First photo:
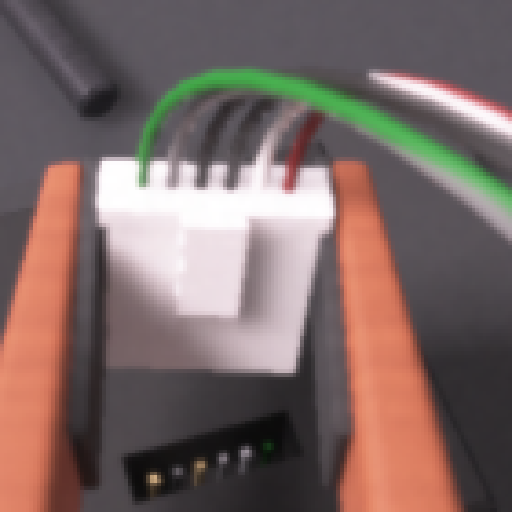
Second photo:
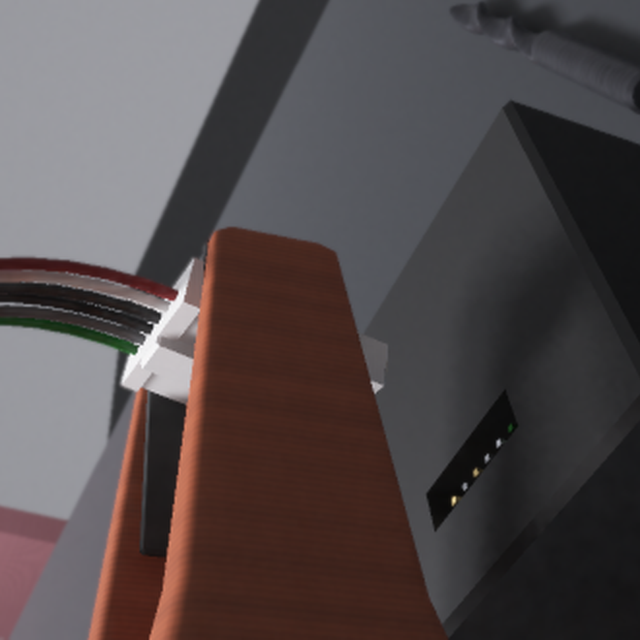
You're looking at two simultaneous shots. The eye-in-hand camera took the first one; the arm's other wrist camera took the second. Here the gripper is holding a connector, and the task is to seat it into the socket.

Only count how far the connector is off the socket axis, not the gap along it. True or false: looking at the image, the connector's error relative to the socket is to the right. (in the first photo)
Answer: False

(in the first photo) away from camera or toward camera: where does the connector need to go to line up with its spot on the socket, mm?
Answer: toward camera, 4.3 mm

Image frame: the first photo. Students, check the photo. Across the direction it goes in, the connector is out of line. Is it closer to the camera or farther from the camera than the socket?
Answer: Farther

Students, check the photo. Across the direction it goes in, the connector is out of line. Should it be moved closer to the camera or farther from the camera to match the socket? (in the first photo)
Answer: Closer

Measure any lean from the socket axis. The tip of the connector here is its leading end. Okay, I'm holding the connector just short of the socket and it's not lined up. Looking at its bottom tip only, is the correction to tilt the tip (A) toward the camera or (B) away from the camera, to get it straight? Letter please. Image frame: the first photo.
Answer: B

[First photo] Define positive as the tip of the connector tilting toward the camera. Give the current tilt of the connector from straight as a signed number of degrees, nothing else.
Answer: 7

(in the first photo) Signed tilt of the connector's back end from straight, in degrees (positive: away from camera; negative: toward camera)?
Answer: +7°

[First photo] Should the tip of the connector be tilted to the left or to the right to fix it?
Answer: The tip should be tilted to the right.

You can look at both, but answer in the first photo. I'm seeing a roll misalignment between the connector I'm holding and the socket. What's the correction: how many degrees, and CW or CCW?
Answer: 17° CCW
